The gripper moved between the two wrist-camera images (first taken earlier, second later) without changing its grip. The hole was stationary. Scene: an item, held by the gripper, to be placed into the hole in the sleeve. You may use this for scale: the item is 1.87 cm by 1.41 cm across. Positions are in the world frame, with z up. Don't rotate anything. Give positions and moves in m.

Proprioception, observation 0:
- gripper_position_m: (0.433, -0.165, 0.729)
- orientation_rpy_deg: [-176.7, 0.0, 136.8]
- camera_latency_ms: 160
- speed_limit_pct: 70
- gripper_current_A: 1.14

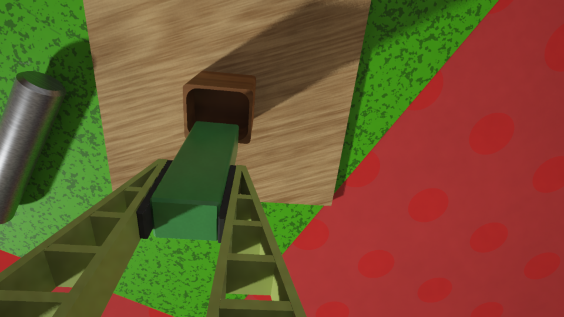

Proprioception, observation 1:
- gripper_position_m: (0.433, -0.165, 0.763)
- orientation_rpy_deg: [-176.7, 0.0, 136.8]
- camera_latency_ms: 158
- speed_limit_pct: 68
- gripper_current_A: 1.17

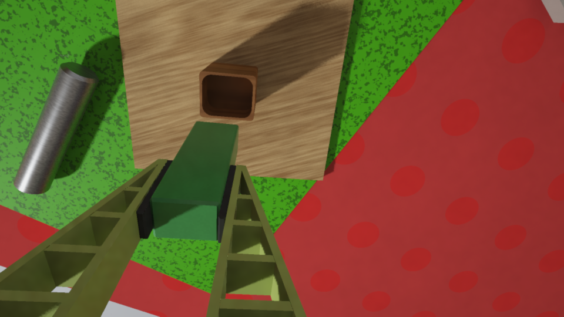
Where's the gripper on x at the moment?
0.433
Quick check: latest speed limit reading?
68%
